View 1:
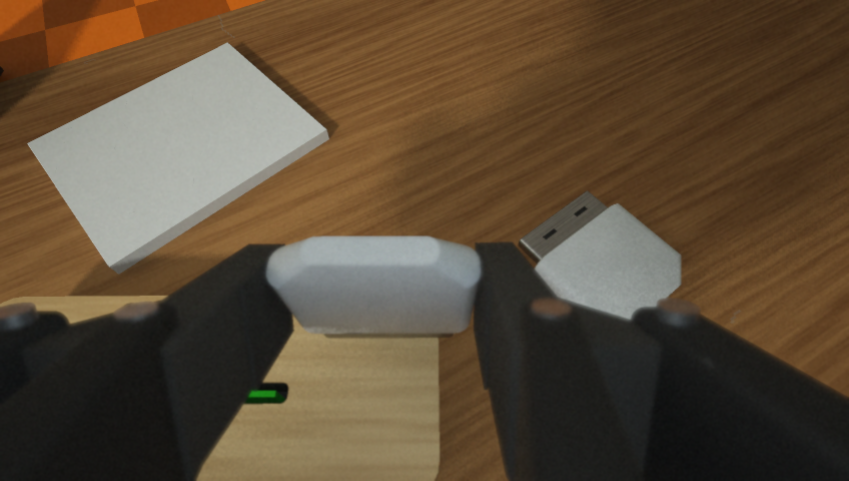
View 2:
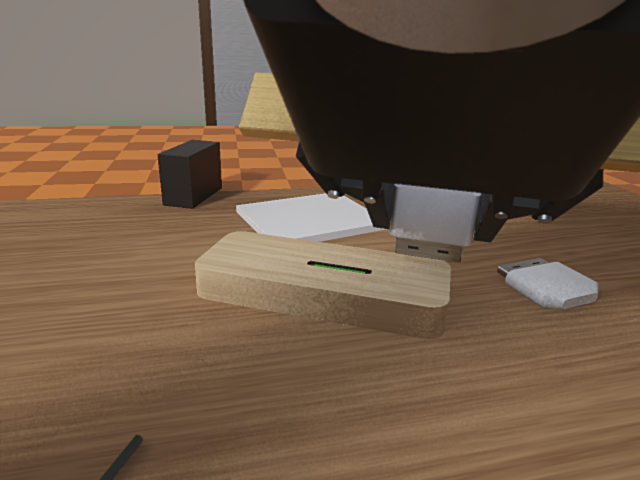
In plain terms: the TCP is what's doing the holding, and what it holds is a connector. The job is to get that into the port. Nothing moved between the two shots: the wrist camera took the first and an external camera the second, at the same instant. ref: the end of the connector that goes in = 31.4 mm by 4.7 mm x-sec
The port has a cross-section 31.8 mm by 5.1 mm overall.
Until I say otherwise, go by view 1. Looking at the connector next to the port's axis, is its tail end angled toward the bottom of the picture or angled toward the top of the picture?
down
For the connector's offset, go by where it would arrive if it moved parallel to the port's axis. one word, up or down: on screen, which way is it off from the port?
up
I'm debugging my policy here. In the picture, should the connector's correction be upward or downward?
Downward
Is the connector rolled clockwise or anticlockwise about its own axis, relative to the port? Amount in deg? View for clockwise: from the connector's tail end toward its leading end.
0°
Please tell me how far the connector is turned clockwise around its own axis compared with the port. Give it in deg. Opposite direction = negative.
0
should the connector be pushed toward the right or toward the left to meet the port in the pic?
toward the left
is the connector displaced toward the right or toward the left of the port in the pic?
toward the right
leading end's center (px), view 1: (389, 328)
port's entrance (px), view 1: (221, 393)
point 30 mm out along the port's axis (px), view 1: (156, 354)
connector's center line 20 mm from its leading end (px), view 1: (381, 297)
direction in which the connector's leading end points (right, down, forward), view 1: [0.00, 0.48, 0.87]
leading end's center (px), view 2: (427, 256)
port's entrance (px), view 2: (339, 267)
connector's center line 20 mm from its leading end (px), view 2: (432, 217)
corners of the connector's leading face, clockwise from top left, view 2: (395, 249), (460, 259), (460, 263), (393, 253)
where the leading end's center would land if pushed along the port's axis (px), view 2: (425, 267)
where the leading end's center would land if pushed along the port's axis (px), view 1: (391, 337)
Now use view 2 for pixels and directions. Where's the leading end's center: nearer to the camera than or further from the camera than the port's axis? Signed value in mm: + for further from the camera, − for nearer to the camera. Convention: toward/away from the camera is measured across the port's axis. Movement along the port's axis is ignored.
+9.3
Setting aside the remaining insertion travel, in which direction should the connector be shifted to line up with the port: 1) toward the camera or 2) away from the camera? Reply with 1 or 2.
1
